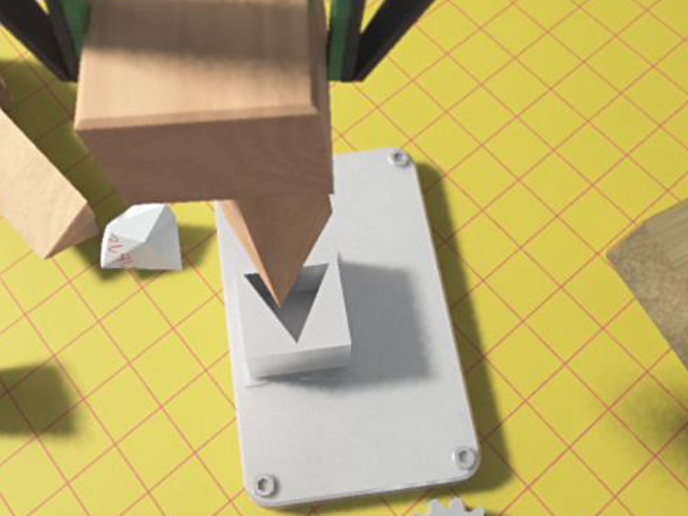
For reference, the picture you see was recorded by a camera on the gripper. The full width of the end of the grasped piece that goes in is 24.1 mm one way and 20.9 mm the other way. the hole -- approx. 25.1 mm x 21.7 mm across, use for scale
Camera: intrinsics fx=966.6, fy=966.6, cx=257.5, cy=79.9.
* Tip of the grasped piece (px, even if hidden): (279, 246)
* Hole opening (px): (290, 293)
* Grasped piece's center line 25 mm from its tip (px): (264, 202)
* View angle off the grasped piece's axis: 21.2°
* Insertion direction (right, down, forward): [0.06, 0.51, 0.86]
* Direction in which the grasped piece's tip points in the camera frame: [0.14, 0.49, 0.86]
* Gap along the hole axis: 64.6 mm
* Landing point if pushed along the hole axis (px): (288, 330)
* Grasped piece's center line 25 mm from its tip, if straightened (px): (274, 200)

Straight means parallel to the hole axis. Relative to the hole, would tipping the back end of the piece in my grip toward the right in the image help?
Yes

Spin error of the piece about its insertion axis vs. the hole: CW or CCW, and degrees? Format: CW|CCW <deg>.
CW 6.9

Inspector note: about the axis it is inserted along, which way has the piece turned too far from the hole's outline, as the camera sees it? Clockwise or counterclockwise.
clockwise

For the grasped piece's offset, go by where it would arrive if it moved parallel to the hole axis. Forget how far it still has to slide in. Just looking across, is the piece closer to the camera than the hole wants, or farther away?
closer

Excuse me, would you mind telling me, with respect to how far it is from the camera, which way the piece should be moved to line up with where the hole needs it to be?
Farther from the camera
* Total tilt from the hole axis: 5.0°
